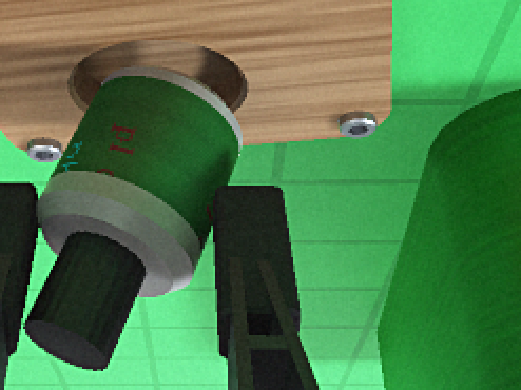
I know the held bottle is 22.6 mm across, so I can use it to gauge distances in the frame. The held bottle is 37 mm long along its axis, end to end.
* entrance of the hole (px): x=158, y=90
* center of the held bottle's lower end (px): x=174, y=108
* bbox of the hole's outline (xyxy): [73, 42, 242, 130]
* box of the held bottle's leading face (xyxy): [117, 66, 233, 148]
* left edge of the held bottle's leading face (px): x=117, y=89
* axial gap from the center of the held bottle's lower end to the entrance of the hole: 0.004 m
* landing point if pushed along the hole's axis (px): x=174, y=88
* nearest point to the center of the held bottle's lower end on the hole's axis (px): x=157, y=110

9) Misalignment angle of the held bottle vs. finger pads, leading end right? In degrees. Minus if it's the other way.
20.4

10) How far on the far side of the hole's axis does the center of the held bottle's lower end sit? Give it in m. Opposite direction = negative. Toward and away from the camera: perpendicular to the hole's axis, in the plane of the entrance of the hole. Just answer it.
-0.001

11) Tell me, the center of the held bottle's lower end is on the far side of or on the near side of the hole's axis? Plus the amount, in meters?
near side, 0.001 m

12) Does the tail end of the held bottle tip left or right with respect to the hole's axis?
left

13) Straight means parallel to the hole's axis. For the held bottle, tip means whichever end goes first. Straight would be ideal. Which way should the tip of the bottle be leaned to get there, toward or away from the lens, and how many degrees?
Toward the lens, 5.7°
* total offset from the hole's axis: 0.003 m
